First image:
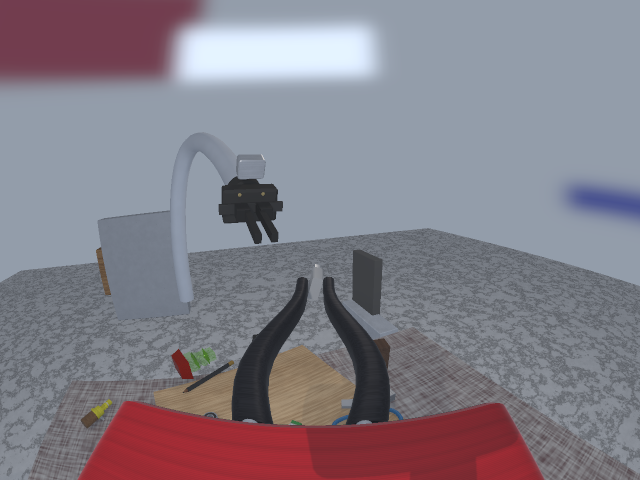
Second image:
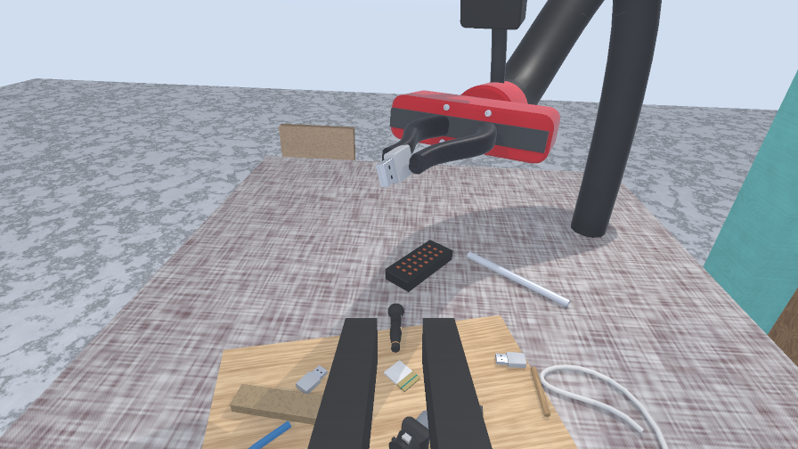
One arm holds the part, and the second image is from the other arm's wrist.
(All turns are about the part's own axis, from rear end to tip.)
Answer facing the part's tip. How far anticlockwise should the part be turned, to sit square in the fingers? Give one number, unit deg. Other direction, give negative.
-16
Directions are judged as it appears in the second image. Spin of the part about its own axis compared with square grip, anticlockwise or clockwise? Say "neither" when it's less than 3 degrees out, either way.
anticlockwise
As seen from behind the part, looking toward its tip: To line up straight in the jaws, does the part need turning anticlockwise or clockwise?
anticlockwise
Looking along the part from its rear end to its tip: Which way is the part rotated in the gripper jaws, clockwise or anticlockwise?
clockwise
